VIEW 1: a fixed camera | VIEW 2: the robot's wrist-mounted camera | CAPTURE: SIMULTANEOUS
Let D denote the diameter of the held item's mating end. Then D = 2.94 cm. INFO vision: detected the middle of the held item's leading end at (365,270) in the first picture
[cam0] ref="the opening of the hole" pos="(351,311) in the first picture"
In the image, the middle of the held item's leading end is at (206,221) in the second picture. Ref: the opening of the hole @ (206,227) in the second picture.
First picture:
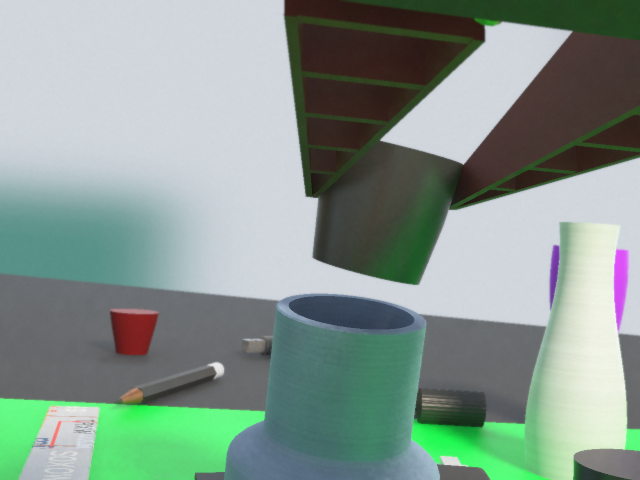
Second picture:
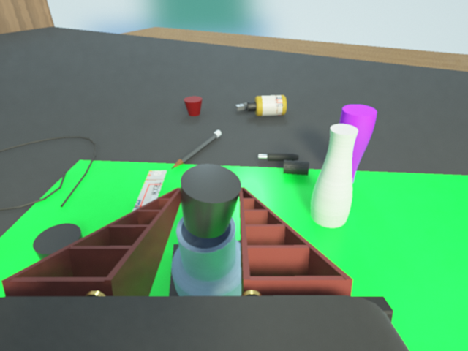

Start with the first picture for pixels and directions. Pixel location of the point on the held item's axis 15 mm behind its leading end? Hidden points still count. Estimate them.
(381,206)
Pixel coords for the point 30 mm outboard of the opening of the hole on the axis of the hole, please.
(366,185)
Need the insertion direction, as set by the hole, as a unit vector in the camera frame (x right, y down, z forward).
[-0.11, 0.98, 0.16]
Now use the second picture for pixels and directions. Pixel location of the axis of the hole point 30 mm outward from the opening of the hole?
(202,192)
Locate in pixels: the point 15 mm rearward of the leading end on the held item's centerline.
(208,201)
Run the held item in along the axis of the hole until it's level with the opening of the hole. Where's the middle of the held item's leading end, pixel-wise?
(207,233)
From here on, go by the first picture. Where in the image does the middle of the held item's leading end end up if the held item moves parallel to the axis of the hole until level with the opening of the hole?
(360,316)
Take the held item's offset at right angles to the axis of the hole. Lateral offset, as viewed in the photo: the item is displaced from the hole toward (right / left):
Right
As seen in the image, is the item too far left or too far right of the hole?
Too far right
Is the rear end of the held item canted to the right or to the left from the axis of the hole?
Right
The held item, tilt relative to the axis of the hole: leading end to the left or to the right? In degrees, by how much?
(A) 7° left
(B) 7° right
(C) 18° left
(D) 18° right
A
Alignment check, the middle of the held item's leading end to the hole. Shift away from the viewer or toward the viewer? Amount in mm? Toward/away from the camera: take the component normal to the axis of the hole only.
Away, 3.6 mm
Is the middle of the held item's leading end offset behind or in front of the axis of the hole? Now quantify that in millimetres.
In front, 3.6 mm
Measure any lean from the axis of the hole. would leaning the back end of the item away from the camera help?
no
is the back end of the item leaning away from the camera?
yes
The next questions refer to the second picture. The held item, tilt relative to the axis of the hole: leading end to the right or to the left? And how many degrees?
Left, 9°
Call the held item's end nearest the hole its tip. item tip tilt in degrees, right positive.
-9
